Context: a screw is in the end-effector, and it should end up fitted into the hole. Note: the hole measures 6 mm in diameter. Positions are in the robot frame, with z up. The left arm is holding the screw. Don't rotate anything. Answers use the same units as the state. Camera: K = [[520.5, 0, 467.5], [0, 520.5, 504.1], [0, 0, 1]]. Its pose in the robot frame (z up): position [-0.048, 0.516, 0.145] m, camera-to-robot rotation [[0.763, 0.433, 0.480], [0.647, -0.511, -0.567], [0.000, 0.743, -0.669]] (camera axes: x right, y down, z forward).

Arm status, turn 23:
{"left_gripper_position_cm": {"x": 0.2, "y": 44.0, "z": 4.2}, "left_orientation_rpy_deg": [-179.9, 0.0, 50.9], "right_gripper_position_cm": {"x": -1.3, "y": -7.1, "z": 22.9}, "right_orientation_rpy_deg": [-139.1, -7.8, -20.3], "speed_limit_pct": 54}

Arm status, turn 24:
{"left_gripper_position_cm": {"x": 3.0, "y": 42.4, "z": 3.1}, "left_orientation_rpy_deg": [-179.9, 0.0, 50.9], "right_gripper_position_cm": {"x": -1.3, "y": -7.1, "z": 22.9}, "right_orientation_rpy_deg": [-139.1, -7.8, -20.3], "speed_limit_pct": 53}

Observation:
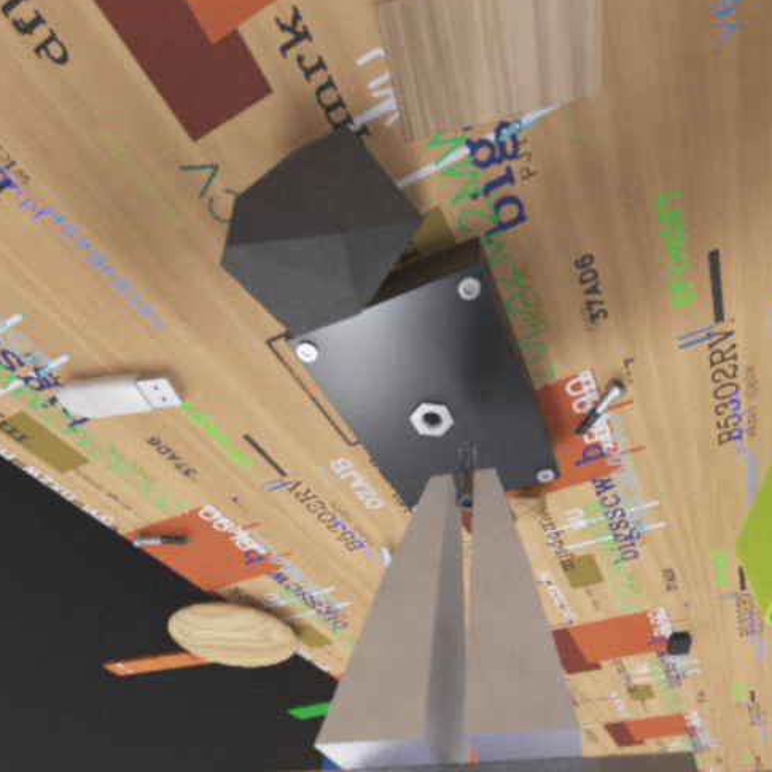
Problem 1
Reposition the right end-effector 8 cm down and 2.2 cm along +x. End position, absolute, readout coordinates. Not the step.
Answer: {"x": 0.9, "y": -7.1, "z": 14.9}
